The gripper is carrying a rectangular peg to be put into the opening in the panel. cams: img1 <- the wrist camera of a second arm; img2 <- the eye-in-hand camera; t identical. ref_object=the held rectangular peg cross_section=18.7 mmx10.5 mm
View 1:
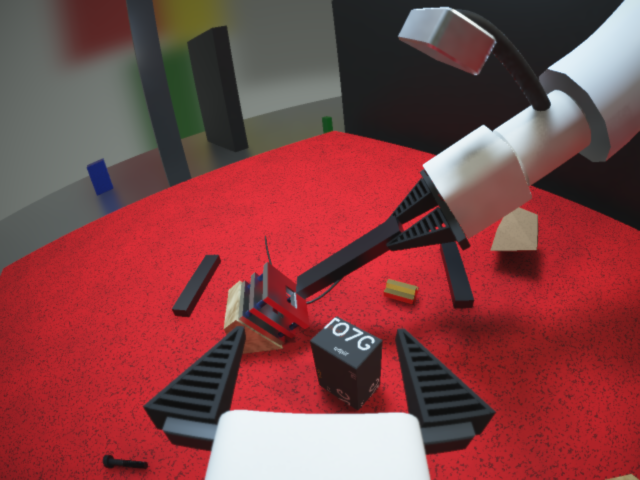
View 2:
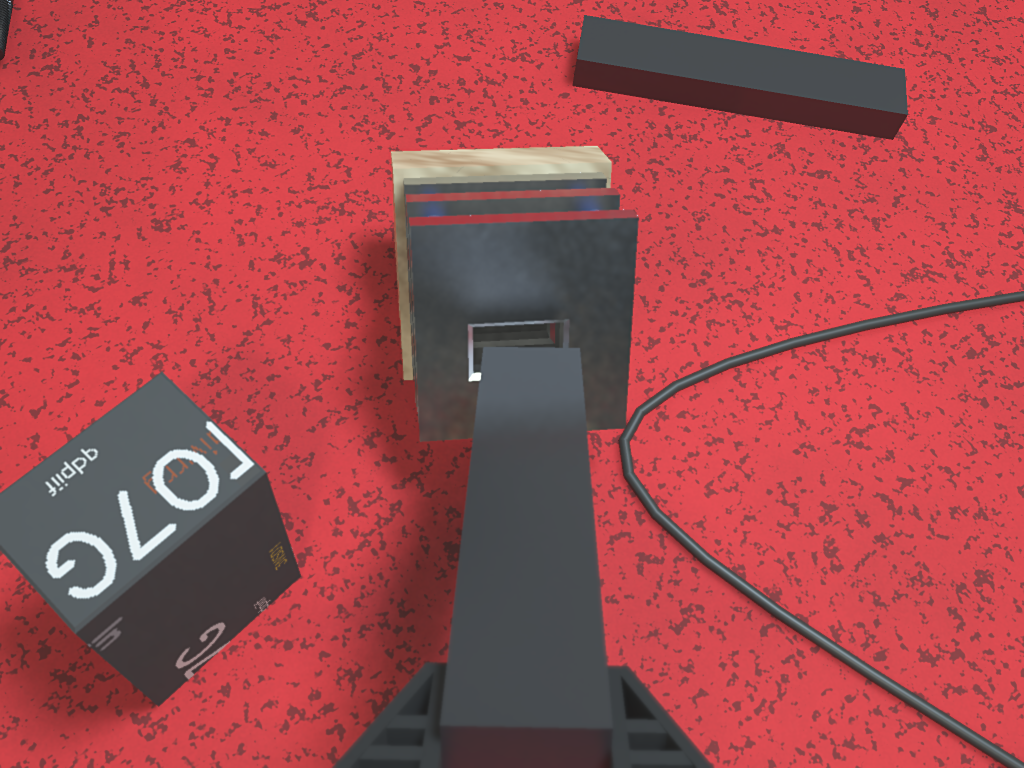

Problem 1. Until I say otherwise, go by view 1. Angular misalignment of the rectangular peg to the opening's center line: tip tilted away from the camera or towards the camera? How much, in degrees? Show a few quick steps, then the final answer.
If it were straight, the rectangular peg would be seen about 67° from end-on
It's seen about 60° from end-on
Its tail end leans 67 - 60 = 7° towards the camera, so its tip points away from the camera
Final answer: 7° away

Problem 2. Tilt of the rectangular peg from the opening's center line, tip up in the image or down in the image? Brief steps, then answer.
Tip at [300, 288]
50 mm back along its center line: [349, 258]
If it were straight, that would be at [347, 252]
The difference has a component of 6.1 px down in the image
At about 1.29 px/mm, that's 6.1 / 1.29 = 4.7 mm
Its tail end leans asin(4.7 / 50) = 5° that way, so its tip points up in the image
Final answer: Up
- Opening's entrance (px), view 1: [291, 296]
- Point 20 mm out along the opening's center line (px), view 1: [308, 283]
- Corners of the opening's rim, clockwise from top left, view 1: [286, 285], [294, 292], [296, 307], [287, 300]
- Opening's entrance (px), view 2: [518, 350]
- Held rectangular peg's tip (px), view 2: [531, 371]
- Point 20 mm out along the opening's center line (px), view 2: [533, 394]
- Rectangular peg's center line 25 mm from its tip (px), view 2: [530, 435]
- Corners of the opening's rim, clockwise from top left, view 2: [473, 328], [564, 324], [563, 370], [473, 375]
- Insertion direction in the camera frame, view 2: [-0.14, -0.45, 0.88]
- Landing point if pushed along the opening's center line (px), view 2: [522, 347]
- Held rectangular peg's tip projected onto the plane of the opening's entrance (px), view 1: [290, 295]

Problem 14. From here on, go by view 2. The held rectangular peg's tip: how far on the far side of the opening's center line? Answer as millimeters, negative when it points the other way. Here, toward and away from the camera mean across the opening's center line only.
-0.3
